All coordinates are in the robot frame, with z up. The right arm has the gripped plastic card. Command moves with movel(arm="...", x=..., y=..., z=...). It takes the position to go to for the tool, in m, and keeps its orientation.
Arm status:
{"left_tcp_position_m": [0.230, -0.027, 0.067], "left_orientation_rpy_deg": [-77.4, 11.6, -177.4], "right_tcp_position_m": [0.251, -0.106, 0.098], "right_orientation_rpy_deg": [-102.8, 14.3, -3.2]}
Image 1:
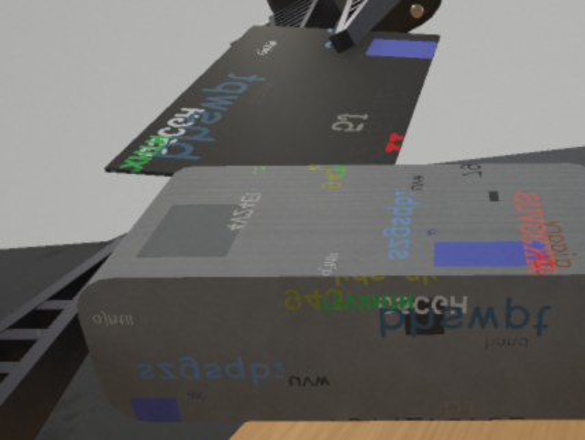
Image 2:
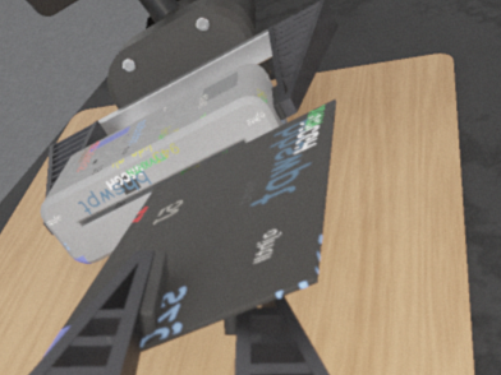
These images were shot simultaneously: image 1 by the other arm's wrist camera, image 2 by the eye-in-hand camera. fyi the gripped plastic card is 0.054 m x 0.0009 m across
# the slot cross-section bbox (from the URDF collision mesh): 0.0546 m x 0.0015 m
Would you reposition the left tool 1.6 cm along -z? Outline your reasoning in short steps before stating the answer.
Now at [0.230, -0.027, 0.067]
Move by [0.000, 0.000, -0.016]
x: 0.230 + 0.000 = 0.230
y: -0.027 + 0.000 = -0.027
z: 0.067 - 0.016 = 0.051
Answer: movel(arm="left", x=0.230, y=-0.027, z=0.051)
